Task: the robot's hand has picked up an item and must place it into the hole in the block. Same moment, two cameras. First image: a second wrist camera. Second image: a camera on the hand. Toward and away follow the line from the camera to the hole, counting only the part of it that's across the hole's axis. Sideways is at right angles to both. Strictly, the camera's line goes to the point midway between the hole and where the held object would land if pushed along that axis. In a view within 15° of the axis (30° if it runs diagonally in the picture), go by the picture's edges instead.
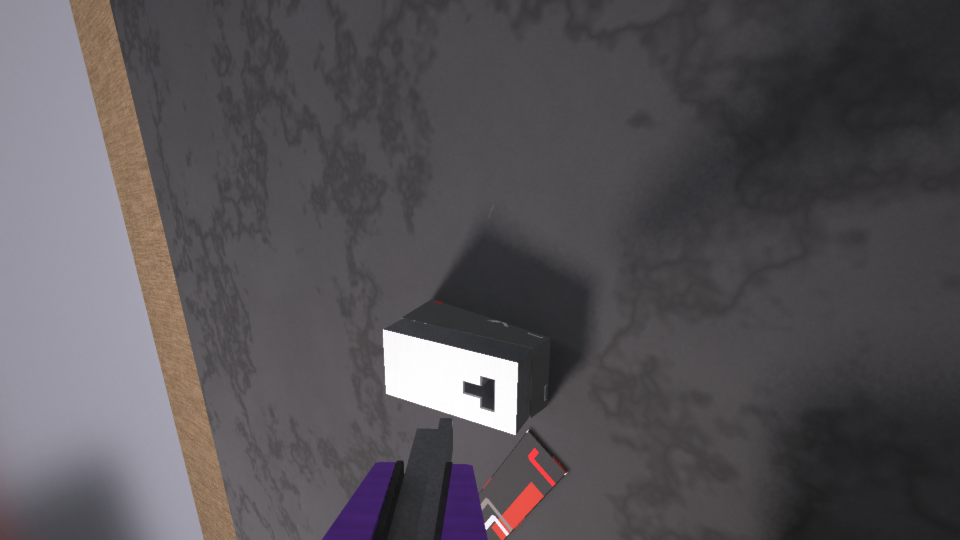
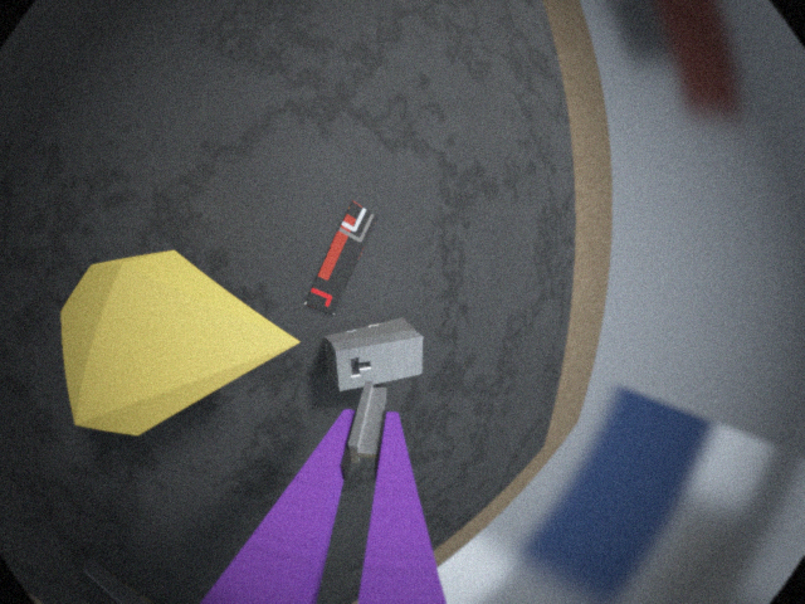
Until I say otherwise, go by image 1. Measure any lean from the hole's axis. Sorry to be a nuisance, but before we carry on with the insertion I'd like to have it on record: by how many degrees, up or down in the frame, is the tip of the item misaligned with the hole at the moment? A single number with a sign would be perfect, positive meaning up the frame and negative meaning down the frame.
+20°
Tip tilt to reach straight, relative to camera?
17° toward the camera.
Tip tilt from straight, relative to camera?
17° away from the camera.
